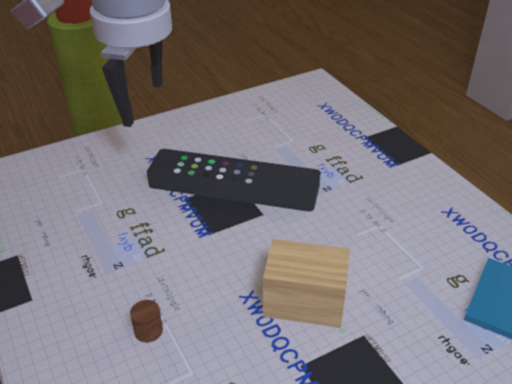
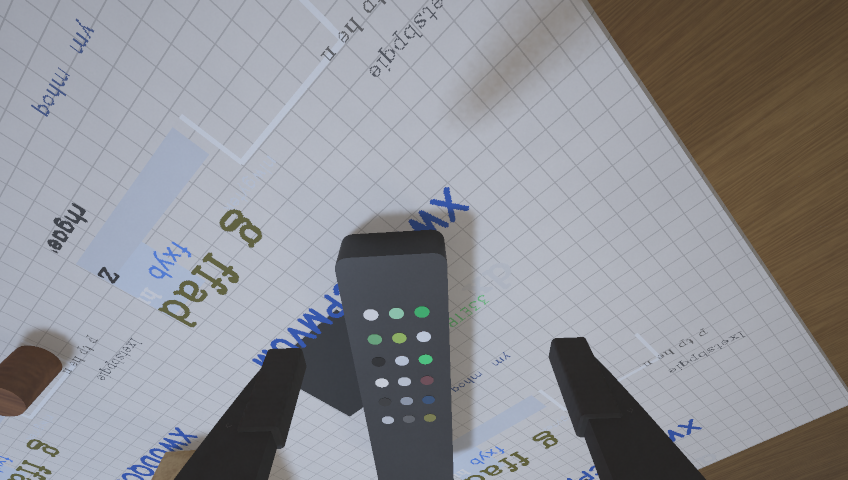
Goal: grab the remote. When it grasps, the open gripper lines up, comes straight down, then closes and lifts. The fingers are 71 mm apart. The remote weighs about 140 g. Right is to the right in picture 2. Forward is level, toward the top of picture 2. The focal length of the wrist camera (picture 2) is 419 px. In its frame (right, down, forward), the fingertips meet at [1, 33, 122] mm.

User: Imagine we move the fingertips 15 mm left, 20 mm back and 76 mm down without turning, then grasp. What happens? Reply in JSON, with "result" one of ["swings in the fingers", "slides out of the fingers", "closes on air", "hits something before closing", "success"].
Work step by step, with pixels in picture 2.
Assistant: Open fingertips: [315, 262] and [466, 256]
Their height above the table: 6 mm
Way in: clear.
The fingers overlap it by 13 mm from their tips.
Width at the pads: 48 mm
Once gripped, the pads press on it head-on.
Weight: about 140 g
Center of mass: [406, 381], 81 mm horizontally from the middle of where it's gripped
The pads can hold that.
Answer: {"result": "success"}
